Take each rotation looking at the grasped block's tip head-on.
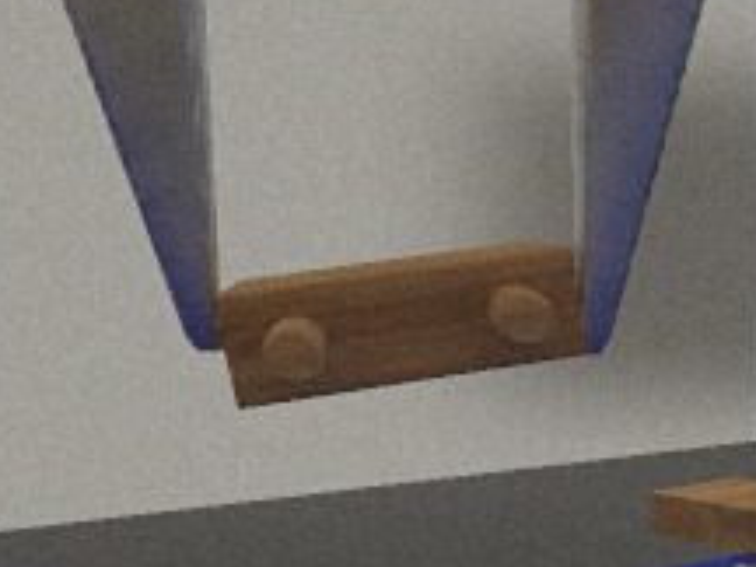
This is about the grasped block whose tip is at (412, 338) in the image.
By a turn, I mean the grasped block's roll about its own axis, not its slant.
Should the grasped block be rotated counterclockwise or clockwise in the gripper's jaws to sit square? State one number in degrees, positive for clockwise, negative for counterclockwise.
9
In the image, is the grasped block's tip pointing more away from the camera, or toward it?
toward
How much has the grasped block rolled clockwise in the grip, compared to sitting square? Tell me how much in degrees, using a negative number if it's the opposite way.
-9
